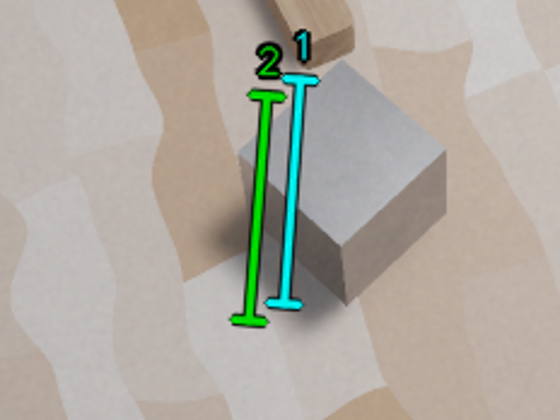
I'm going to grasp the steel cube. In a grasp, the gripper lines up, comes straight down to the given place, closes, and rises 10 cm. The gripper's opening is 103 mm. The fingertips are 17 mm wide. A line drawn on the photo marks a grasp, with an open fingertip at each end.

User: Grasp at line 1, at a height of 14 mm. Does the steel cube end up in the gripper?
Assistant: No
